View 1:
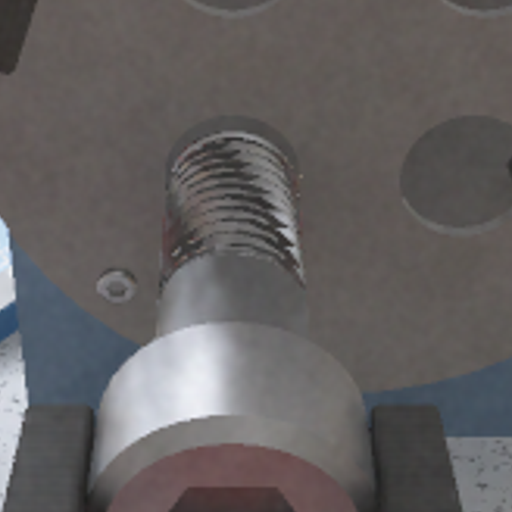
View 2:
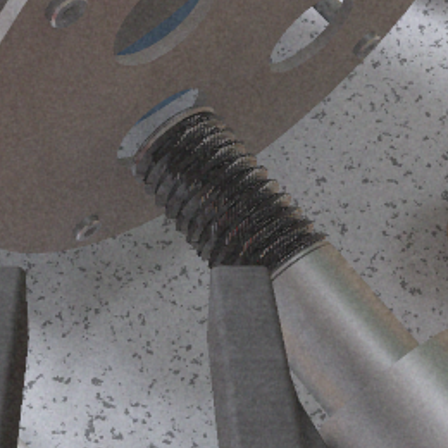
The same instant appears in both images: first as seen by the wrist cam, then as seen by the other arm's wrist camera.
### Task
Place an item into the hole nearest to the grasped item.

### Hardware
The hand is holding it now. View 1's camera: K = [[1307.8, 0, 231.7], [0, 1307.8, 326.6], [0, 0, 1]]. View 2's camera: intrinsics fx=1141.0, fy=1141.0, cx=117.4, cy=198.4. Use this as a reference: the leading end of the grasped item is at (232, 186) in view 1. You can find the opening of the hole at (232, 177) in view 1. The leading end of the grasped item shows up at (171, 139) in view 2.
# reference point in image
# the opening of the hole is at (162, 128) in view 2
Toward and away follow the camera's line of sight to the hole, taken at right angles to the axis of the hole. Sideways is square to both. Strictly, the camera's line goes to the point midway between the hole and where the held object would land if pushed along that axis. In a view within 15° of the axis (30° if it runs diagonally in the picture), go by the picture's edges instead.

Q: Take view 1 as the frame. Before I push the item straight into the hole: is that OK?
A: Yes. It's lined up and straight, so slide it straight in.

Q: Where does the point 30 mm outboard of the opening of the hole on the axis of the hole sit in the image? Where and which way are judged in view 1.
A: (232, 284)

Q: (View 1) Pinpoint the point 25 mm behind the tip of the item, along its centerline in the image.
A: (232, 275)

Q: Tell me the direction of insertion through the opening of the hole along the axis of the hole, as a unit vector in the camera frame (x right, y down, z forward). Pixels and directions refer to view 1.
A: [0.00, -0.57, 0.82]

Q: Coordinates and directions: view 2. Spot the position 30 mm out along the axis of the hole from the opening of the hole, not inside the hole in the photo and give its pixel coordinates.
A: (263, 248)

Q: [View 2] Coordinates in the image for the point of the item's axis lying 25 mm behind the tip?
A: (255, 240)

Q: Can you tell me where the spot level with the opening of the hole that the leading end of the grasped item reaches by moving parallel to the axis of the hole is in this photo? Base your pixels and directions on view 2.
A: (162, 128)

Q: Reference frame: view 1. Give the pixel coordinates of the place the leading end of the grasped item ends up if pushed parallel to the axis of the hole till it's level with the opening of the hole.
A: (232, 177)
